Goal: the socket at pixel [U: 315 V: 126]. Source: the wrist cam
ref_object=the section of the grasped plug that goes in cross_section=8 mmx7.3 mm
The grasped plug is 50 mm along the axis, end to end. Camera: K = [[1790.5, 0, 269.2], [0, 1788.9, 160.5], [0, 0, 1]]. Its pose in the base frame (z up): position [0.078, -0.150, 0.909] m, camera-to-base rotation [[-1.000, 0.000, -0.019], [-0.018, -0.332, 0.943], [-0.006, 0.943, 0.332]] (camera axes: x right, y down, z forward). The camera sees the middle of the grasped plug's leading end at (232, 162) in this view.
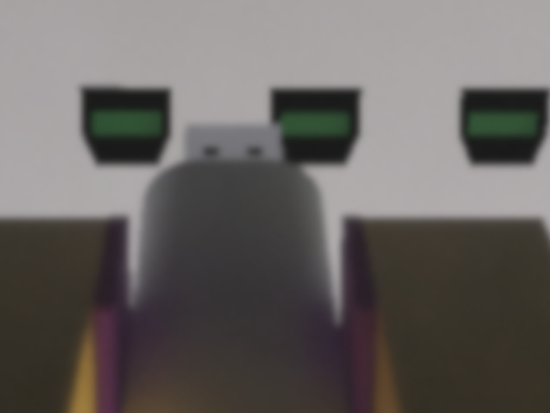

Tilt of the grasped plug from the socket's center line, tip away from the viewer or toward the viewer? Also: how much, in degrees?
Toward, 5.8°

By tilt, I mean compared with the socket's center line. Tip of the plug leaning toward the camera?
Yes

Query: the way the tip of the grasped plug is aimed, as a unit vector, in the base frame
[0.01, 0.99, -0.10]

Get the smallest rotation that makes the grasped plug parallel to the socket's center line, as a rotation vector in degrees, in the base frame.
[6, 0, 0]

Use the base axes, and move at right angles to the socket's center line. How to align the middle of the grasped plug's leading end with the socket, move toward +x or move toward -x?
-x

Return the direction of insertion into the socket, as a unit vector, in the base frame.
[0.00, 1.00, 0.00]

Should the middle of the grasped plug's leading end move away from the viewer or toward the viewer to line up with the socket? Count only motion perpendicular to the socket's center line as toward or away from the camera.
Away
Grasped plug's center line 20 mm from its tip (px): (233, 274)
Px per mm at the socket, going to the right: 10.7
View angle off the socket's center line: 18.5°
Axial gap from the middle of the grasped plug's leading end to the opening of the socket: 14 mm
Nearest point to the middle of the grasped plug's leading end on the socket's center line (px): (322, 177)
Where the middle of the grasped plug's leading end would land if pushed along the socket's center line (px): (232, 111)
